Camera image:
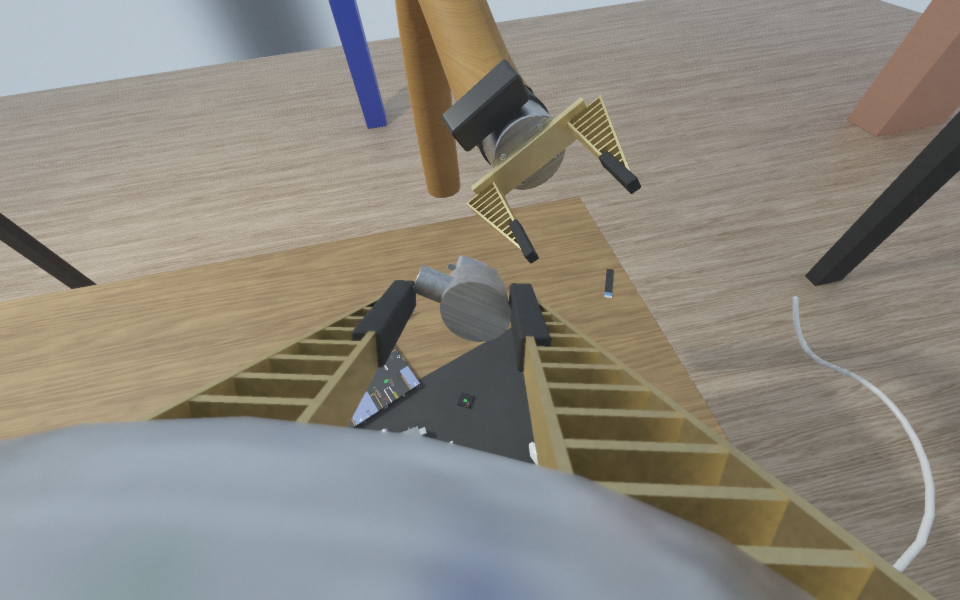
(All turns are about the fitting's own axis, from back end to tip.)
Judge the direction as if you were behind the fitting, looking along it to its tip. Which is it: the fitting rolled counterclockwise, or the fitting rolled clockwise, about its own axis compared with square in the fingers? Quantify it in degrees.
22° clockwise
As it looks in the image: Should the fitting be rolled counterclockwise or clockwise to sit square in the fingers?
Counterclockwise
